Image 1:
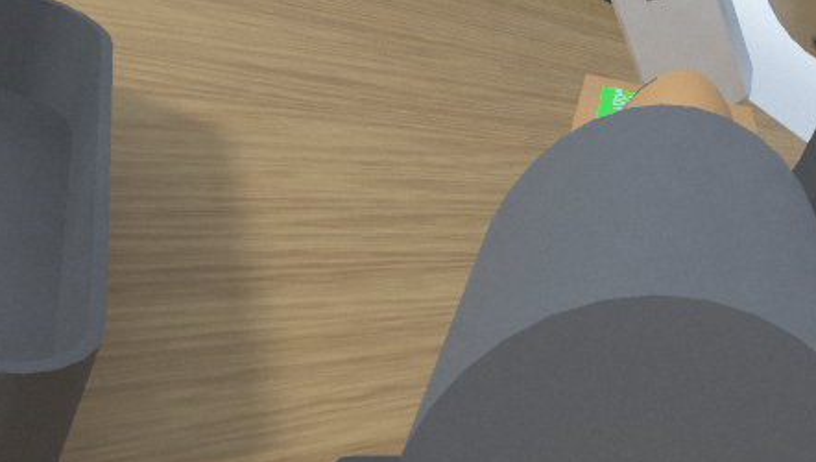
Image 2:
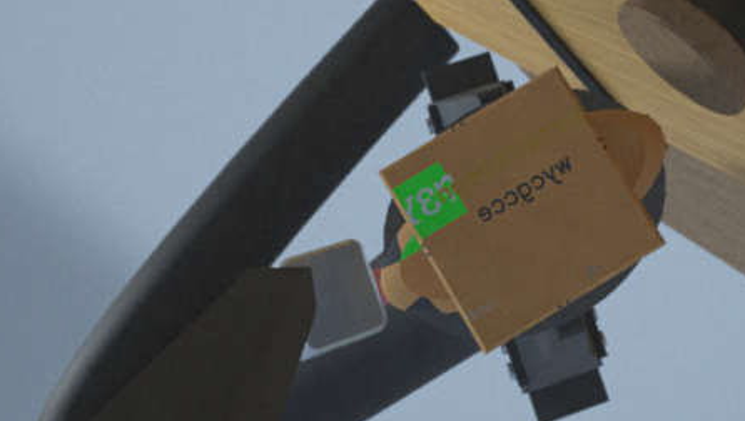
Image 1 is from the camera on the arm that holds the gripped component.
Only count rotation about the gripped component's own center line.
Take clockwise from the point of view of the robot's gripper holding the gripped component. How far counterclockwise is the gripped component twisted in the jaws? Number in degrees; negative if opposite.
-12
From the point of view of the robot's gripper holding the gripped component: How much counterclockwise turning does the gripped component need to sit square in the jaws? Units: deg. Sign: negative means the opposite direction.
12
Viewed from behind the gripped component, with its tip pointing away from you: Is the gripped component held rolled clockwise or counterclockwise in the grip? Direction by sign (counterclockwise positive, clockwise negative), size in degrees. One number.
-12
